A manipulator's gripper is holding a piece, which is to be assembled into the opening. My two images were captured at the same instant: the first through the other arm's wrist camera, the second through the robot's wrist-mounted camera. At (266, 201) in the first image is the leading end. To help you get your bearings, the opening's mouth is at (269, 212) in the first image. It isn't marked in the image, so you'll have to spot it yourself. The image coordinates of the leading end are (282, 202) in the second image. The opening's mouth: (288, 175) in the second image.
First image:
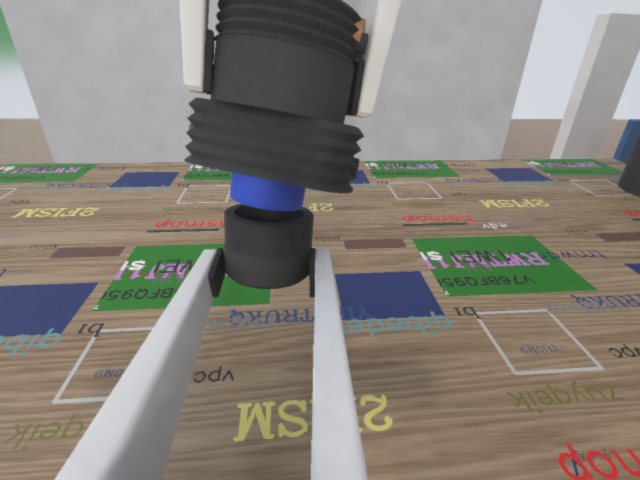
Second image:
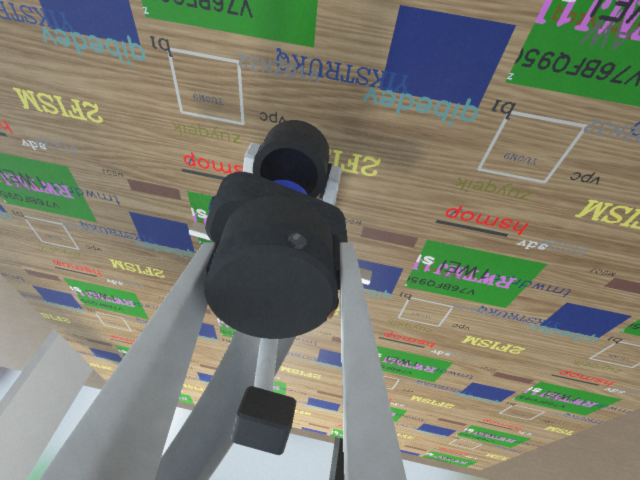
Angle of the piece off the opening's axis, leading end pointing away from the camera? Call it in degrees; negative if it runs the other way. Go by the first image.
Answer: -2.2
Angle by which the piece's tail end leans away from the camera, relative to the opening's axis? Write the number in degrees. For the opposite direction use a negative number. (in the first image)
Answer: +2.2
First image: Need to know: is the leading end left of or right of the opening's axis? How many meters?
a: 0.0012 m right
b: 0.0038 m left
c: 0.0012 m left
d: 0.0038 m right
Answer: c
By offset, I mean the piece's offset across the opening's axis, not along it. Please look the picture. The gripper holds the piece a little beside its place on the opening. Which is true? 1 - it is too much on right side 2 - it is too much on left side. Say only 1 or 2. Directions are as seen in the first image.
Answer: 2
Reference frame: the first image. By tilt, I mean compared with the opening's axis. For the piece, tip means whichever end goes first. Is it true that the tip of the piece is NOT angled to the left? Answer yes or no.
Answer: no
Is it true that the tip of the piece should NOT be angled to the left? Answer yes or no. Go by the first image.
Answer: yes
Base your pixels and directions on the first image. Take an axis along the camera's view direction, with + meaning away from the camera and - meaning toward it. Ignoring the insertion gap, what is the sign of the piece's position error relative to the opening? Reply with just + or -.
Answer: -
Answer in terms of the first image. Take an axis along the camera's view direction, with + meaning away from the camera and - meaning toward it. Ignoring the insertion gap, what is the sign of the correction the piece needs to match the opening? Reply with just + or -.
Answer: +
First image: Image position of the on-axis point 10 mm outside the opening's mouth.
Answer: (270, 185)
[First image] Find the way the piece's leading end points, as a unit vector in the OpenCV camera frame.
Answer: [-0.18, 0.95, 0.26]
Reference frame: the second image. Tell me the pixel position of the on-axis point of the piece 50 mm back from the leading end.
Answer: (273, 281)
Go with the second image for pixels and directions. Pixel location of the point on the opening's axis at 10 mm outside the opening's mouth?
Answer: (284, 186)
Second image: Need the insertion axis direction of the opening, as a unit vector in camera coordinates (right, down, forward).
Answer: [0.10, -0.62, 0.78]
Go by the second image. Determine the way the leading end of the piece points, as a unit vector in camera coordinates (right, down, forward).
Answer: [-0.02, -0.60, 0.80]
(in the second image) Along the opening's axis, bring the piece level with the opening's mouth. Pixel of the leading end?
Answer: (285, 195)
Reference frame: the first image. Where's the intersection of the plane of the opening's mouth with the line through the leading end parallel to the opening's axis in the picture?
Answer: (266, 220)
